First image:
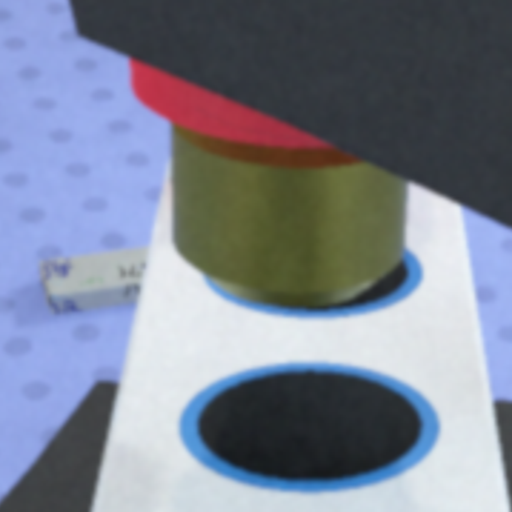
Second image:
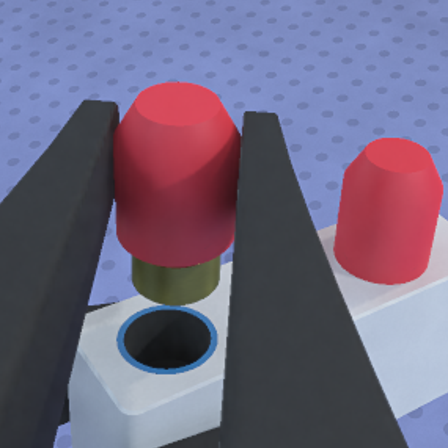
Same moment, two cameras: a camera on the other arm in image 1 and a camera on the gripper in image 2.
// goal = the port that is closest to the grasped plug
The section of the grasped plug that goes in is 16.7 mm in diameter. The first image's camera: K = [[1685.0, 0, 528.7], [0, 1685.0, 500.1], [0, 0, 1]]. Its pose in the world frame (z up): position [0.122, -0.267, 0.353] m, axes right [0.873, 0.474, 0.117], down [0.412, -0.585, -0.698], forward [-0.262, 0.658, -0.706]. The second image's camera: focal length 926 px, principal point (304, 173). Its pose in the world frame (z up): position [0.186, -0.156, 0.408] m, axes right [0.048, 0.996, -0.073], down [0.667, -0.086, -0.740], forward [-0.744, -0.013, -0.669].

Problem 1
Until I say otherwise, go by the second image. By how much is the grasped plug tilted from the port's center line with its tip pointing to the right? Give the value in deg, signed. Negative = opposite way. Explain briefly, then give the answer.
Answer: Tip at (175, 285)
30 mm back along its center line: (177, 155)
If it were straight, that would be at (178, 152)
The difference has a component of 1.2 px to the left
At about 5.84 px/mm, that's 1.2 / 5.84 = 0.2 mm
Its tail end leans asin(0.2 / 30) = 0° that way
Answer: 0
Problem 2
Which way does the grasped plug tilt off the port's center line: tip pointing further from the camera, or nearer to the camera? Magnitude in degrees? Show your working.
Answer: If it were straight, the grasped plug would be seen about 50° from end-on
It's seen about 48° from end-on
Its tail end leans 50 - 48 = 2° nearer to the camera, so its tip points further from the camera
Answer: Further, 2°
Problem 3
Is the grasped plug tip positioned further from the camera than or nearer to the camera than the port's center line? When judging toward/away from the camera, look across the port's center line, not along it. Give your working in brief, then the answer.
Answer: The second image: tip at (175, 285), port at (167, 338)
The first image: tip at (289, 270), port at (310, 423)
Let g be the gap along the axis, d the offset away from the second image's camera, and s the offset to the right in the second image
s ≈ 1.4 mm
In the second image it looks 10.0 mm out along the axis: 0.73 g + 0.69 d = 10.0
In the first image it looks -1.5 mm across the axis (right is positive): -0.86 d + 0.51 s = -1.5
Solving: g = 11.3 mm, d = 2.6 mm
Answer: Further
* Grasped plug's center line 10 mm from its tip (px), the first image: (291, 140)
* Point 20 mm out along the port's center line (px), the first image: (309, 172)
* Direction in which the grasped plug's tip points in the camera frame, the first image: [-0.10, 0.83, 0.55]
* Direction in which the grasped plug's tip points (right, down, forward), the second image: [-0.09, 0.81, 0.57]
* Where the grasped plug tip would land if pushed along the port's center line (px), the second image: (174, 329)
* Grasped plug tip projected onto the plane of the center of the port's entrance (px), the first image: (291, 407)
